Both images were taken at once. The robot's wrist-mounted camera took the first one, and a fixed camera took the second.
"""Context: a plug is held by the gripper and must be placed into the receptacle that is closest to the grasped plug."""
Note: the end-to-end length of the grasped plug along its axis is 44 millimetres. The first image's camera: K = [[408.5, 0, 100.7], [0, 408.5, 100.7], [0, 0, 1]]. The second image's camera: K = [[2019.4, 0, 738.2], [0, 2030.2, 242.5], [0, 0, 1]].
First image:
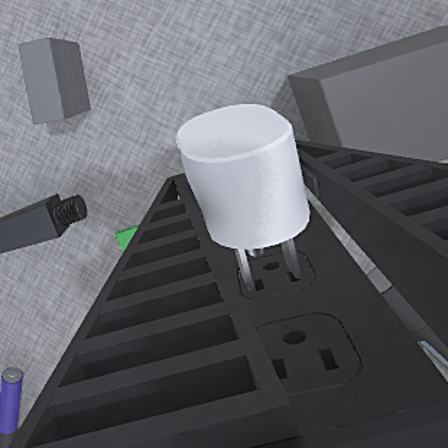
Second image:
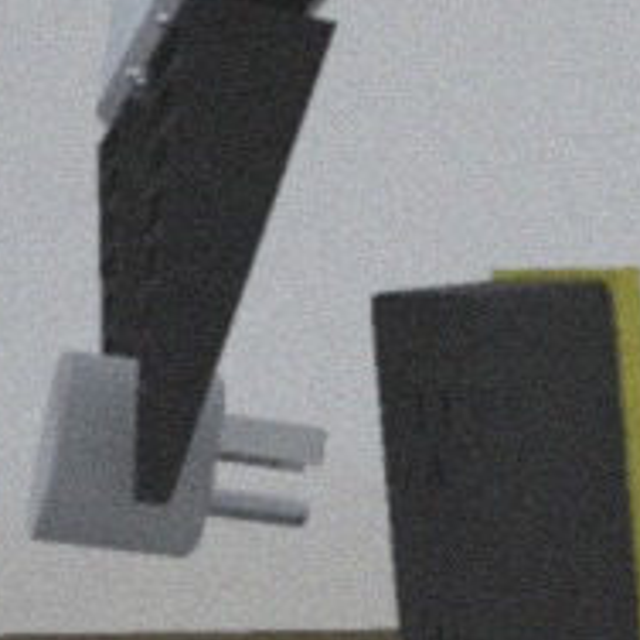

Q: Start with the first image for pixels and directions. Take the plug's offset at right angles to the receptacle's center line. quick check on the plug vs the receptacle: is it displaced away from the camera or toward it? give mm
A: away from the camera, 3.7 mm

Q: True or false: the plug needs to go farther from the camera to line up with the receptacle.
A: False

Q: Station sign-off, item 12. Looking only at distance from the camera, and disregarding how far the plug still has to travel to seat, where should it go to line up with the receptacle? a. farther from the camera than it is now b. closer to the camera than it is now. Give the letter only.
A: b

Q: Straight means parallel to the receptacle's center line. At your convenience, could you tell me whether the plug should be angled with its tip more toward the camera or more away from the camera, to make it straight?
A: Toward

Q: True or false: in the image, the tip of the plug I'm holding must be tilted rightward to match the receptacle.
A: True

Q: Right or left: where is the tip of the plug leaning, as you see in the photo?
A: left

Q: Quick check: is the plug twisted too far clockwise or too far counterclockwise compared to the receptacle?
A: counterclockwise

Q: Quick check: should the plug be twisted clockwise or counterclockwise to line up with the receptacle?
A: clockwise

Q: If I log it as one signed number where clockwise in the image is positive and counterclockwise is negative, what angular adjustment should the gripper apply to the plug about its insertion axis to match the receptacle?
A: 10°
